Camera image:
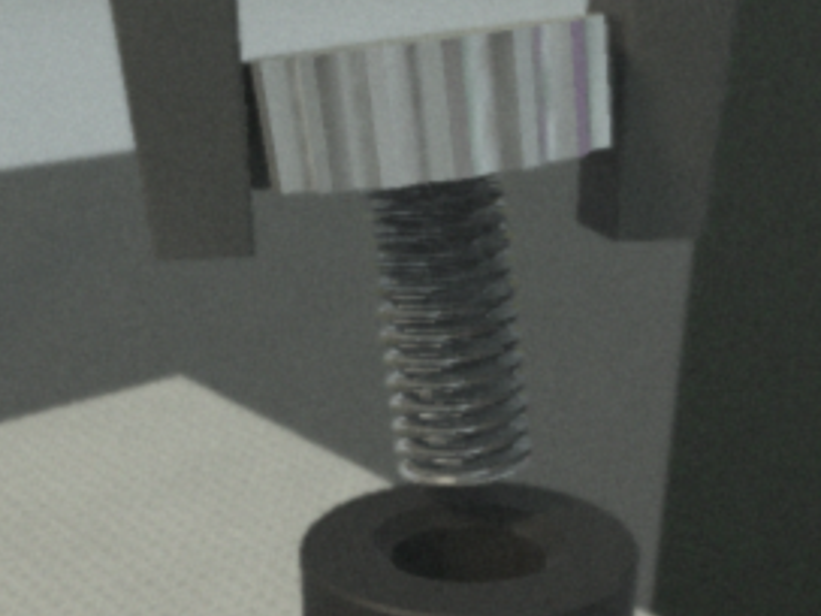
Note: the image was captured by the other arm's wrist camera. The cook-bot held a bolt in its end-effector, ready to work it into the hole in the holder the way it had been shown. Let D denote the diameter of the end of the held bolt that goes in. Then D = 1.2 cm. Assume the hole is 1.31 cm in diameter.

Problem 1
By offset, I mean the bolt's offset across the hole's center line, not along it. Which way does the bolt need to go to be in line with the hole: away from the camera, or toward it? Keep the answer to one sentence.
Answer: It needs to go toward the camera.
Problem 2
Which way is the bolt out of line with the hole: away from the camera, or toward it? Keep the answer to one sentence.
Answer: It is out of line away from the camera.
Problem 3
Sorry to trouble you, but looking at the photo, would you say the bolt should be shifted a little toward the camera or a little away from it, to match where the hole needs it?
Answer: toward
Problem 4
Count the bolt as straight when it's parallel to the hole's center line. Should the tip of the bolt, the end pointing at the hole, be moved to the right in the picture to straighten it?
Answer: No
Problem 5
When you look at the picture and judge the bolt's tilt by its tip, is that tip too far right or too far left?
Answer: The tip is too far right.
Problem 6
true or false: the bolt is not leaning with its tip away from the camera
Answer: true
